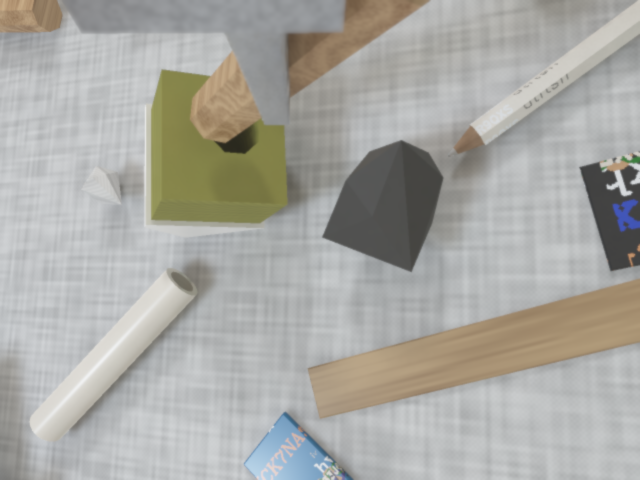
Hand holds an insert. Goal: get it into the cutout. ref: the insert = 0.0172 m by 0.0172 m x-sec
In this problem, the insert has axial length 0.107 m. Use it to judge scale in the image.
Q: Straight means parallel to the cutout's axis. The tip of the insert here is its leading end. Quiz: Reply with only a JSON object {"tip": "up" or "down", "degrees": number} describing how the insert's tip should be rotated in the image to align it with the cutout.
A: {"tip": "down", "degrees": 8}

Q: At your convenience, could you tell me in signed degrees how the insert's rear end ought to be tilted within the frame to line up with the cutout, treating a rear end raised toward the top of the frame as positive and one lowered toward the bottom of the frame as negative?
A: +8°

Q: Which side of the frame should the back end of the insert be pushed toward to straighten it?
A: Left

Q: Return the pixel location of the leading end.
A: (217, 114)

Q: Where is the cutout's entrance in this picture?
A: (234, 129)

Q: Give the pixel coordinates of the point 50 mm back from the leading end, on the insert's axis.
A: (271, 66)

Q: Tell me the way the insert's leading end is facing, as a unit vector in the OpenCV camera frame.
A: [-0.43, 0.03, 0.90]

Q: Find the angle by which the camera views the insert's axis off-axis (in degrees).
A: 21°

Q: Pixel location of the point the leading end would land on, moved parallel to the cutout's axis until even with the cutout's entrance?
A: (211, 125)

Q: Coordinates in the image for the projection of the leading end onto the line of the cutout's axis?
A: (241, 118)

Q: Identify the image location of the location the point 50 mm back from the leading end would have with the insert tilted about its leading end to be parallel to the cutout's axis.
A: (261, 36)
